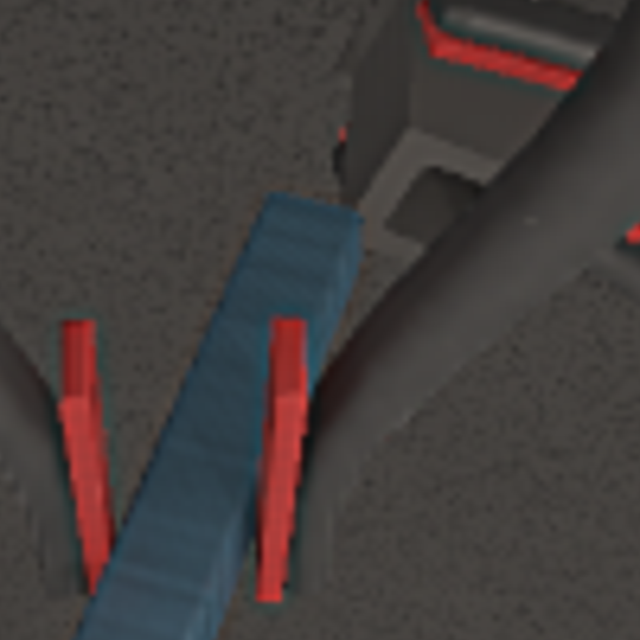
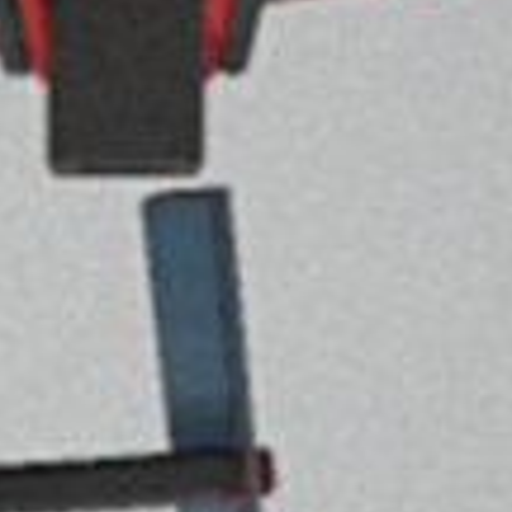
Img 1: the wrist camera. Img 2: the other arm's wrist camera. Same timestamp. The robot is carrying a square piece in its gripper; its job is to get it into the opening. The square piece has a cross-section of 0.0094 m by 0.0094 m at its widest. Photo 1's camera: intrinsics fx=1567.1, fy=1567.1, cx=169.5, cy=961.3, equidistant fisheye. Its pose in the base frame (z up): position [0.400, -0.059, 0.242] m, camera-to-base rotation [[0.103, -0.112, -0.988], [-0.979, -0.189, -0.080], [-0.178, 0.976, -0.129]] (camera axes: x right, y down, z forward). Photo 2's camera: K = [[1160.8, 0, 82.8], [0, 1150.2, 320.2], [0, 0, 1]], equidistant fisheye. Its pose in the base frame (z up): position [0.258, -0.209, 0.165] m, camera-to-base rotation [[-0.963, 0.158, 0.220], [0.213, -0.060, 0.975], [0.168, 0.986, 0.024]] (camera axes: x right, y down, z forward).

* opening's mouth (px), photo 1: [452, 214]
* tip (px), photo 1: [313, 232]
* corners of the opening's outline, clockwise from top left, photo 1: [426, 161], [527, 201], [477, 264], [380, 229]
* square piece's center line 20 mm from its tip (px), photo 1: [247, 390]
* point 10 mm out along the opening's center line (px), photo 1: [449, 291]
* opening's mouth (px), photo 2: [125, 170]
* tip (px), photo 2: [185, 192]
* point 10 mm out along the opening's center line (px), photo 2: [126, 260]
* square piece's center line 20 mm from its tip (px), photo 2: [203, 351]
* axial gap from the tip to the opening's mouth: 1 mm
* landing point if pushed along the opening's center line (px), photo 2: [185, 180]
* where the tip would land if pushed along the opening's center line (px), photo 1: [314, 221]
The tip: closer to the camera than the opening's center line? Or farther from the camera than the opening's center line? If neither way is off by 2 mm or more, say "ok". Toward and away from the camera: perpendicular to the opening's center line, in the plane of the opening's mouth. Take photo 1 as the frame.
farther
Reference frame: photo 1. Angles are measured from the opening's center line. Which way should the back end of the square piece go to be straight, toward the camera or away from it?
Toward the camera, by 2°.
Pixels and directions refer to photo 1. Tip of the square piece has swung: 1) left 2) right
2
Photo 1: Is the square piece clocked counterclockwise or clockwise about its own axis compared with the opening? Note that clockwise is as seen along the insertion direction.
counterclockwise
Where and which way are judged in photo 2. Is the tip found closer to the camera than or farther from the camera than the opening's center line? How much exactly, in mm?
11 mm farther
